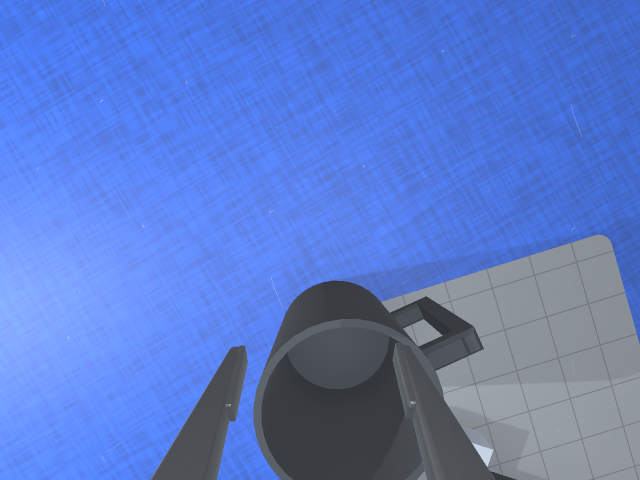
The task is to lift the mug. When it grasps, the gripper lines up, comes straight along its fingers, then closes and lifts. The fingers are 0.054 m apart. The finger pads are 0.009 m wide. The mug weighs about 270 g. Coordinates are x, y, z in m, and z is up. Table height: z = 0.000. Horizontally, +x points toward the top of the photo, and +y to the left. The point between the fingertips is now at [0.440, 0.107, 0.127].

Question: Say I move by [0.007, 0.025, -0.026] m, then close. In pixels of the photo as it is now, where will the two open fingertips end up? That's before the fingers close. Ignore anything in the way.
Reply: [203, 316] and [325, 315]

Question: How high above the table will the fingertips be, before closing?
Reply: 0.101 m

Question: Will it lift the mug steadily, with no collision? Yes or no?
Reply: No
